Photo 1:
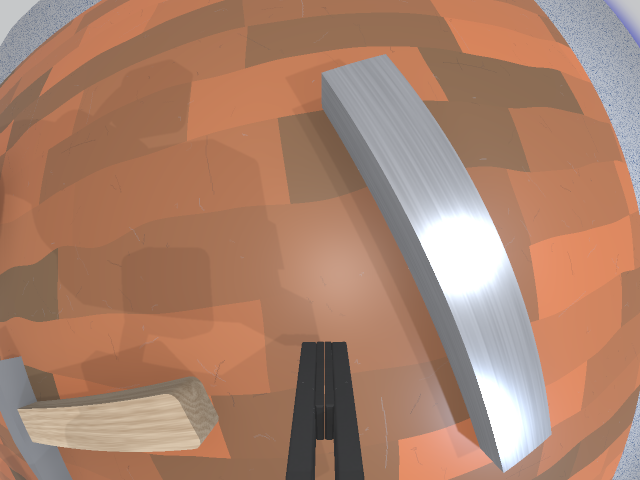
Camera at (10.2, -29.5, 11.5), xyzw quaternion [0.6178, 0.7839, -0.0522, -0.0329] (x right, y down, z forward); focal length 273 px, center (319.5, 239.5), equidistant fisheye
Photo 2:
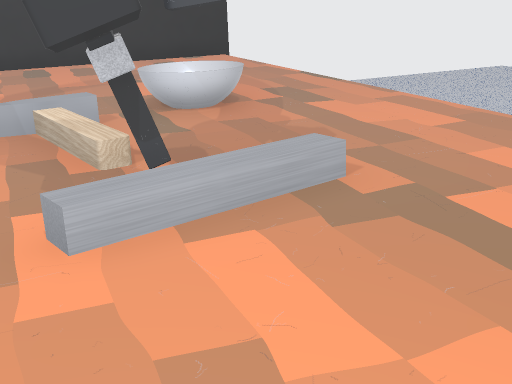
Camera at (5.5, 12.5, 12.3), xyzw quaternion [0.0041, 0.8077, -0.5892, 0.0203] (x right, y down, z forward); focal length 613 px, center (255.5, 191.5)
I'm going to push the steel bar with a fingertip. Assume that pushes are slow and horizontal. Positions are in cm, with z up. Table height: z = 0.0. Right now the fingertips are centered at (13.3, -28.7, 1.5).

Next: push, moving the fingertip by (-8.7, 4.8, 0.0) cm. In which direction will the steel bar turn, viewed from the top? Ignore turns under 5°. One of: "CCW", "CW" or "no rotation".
CW

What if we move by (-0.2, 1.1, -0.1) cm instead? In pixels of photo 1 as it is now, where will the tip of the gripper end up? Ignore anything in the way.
(353, 358)

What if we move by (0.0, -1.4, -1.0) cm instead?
(291, 343)
